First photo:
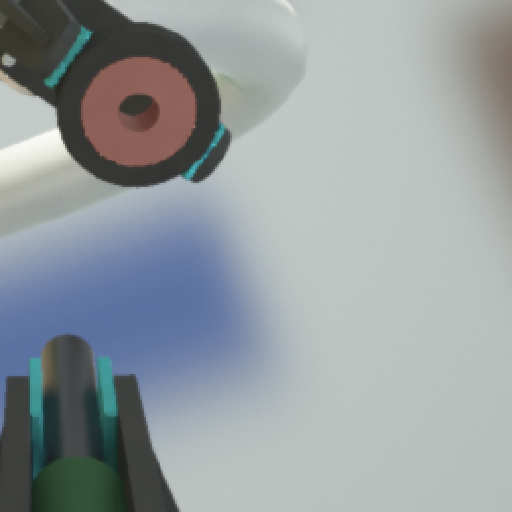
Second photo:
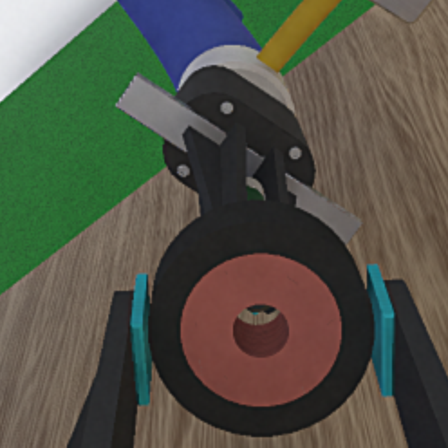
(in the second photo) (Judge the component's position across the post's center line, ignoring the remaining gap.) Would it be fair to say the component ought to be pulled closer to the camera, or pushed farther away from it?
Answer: pushed
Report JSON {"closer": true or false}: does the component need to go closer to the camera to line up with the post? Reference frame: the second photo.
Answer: {"closer": false}
